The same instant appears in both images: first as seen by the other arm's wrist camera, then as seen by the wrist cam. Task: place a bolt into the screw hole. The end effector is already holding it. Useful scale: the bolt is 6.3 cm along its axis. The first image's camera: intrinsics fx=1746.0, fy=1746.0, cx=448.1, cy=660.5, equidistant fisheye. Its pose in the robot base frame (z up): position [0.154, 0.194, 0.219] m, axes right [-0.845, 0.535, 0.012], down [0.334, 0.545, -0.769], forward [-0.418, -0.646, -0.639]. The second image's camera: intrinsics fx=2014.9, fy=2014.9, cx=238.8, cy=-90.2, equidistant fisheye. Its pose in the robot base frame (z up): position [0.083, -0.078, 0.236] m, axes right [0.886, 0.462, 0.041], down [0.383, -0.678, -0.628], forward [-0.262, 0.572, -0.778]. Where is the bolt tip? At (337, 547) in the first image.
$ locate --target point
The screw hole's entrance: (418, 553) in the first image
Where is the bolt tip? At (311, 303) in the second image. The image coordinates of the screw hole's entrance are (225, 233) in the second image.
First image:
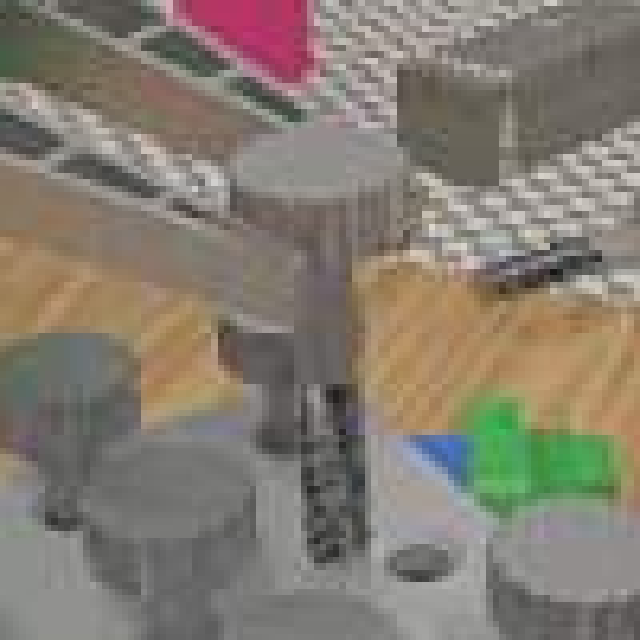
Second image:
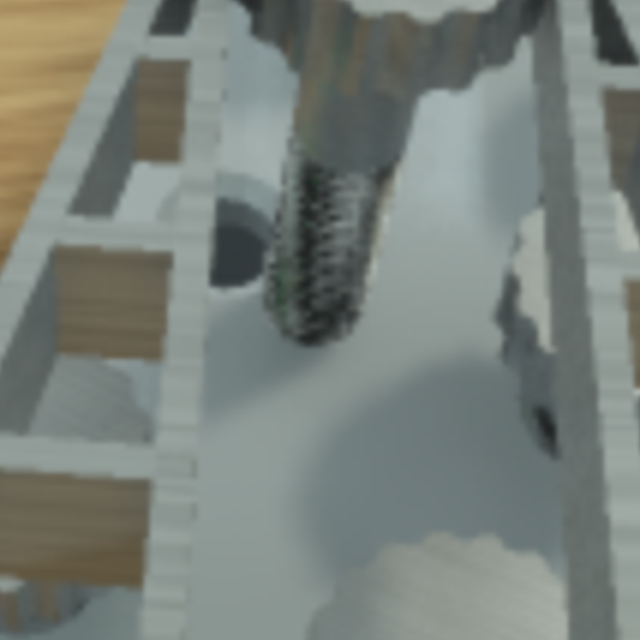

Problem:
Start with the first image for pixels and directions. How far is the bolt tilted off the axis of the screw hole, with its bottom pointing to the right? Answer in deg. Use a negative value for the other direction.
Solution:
1

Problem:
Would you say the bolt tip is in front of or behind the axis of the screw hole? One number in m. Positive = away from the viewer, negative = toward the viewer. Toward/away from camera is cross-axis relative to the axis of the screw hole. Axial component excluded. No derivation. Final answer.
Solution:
-0.0020

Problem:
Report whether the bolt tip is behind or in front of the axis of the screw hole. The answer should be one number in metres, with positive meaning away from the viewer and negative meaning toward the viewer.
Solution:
-0.0020

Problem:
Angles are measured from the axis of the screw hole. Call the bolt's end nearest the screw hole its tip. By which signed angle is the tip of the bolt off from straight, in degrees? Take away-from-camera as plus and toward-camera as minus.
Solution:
+2°

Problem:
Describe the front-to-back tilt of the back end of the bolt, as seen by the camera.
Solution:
Leaning toward the camera
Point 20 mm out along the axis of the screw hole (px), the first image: (418, 442)
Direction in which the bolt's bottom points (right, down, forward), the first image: [0.01, 0.75, 0.66]
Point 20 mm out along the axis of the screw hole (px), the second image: (232, 124)
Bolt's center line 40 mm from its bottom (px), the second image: (363, 68)
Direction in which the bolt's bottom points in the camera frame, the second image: [-0.07, 0.63, 0.78]
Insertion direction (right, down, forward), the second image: [-0.04, 0.63, 0.78]
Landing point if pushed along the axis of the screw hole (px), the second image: (309, 316)
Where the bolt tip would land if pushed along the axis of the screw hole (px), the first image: (338, 562)

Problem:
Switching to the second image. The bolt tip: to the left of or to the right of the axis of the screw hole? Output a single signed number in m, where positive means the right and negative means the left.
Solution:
0.0091

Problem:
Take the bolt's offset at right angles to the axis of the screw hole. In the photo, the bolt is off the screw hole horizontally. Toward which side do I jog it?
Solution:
The left side

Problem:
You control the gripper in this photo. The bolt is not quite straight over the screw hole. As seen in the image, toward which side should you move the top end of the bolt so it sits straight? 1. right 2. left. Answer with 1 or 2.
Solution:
2
